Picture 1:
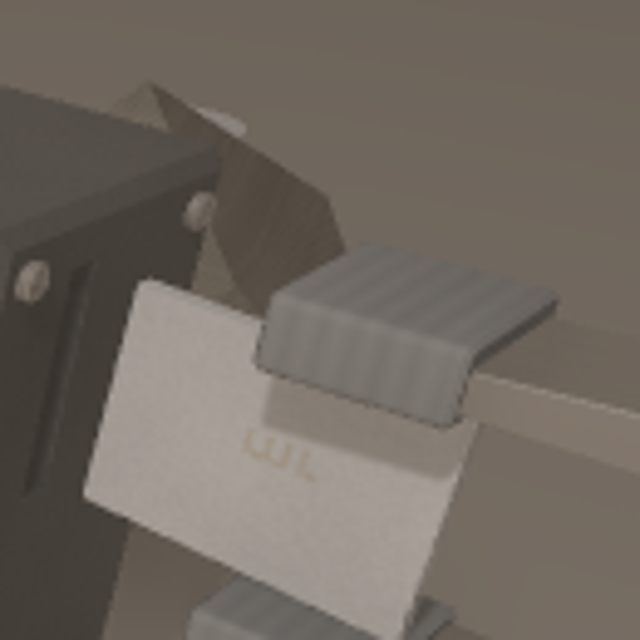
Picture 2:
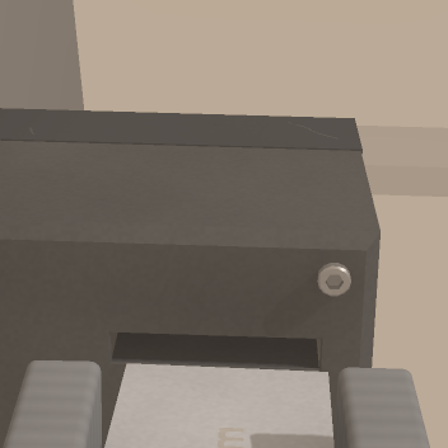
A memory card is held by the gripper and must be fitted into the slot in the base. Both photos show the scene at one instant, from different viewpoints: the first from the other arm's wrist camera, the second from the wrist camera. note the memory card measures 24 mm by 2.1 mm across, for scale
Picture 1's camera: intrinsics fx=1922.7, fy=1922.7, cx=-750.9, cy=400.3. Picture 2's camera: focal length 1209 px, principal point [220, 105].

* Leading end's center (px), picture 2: [227, 374]
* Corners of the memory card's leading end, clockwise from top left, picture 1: [136, 282], [148, 277], [92, 490], [80, 496]
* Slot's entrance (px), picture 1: [58, 383]
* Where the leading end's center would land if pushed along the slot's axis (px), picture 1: [60, 369]
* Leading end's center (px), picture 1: [114, 389]
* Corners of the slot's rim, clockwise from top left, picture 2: [110, 333], [320, 339], [319, 369], [110, 362]
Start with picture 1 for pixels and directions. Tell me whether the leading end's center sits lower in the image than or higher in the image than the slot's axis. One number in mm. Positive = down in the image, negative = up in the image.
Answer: -1.4
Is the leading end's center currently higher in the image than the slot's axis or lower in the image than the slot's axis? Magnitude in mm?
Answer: Higher, 1.4 mm
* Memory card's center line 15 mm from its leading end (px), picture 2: [221, 441]
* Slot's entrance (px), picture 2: [215, 351]
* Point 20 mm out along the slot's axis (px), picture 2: [209, 441]
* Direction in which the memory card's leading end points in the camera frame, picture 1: [-0.59, -0.39, 0.71]
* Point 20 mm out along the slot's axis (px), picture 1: [249, 457]
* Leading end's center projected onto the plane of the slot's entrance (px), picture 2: [228, 350]
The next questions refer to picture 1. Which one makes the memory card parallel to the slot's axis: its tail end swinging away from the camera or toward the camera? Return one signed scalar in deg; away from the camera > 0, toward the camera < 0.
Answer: 1
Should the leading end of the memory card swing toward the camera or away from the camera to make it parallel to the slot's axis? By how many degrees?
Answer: Toward, 1 deg
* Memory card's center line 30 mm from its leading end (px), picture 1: [419, 519]
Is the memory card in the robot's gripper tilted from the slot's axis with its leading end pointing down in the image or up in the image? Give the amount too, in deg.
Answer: Up, 2 deg
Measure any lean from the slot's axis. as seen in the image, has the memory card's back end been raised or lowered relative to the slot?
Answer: it's been lowered.
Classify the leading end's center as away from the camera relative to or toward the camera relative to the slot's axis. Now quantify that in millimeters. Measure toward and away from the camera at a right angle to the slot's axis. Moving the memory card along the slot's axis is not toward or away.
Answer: Toward, 0.8 mm
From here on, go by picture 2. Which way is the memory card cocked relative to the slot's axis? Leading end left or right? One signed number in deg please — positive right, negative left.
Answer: 1
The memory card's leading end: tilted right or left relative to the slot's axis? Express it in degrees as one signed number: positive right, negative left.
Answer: 1
